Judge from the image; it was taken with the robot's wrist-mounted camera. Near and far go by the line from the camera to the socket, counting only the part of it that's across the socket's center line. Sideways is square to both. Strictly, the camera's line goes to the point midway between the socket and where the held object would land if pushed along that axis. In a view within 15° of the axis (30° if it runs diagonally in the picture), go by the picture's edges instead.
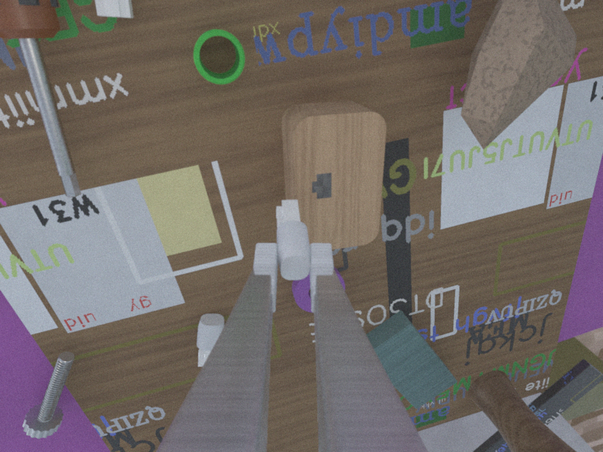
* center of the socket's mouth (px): [324, 186]
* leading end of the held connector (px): [289, 210]
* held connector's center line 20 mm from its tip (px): [292, 242]
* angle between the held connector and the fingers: 6 degrees
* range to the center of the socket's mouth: 17.6 cm
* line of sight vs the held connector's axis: 40 degrees
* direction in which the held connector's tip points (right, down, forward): [-0.09, -0.67, 0.73]
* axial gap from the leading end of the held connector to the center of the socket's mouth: 9 mm
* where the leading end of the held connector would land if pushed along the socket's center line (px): [285, 201]
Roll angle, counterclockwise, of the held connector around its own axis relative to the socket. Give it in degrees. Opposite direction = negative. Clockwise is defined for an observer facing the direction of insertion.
-2
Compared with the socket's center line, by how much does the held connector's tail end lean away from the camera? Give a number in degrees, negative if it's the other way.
10
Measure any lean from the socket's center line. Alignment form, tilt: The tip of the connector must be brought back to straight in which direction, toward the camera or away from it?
The tip must be brought back 10° away from the camera.
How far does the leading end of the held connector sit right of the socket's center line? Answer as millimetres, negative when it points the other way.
-19
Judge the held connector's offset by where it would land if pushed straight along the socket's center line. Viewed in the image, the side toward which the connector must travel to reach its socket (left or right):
Right
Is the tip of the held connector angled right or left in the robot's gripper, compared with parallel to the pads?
left
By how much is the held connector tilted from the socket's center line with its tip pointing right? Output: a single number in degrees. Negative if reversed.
13
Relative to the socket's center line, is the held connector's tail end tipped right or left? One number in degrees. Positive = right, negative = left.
-13
